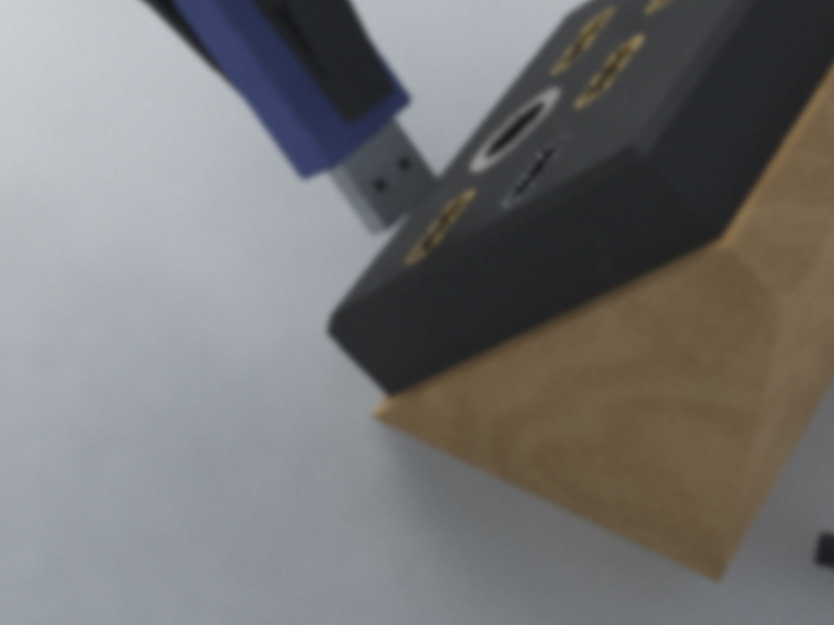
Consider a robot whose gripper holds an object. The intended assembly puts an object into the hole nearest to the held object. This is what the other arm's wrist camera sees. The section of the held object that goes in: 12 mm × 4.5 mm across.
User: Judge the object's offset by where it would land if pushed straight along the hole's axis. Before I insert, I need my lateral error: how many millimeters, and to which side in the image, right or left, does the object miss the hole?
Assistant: 1.6 mm, left

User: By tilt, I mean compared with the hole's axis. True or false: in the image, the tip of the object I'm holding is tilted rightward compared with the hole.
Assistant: False

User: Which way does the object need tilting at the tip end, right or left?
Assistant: Right

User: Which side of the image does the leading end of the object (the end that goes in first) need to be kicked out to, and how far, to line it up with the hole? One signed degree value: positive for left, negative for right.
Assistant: -9°
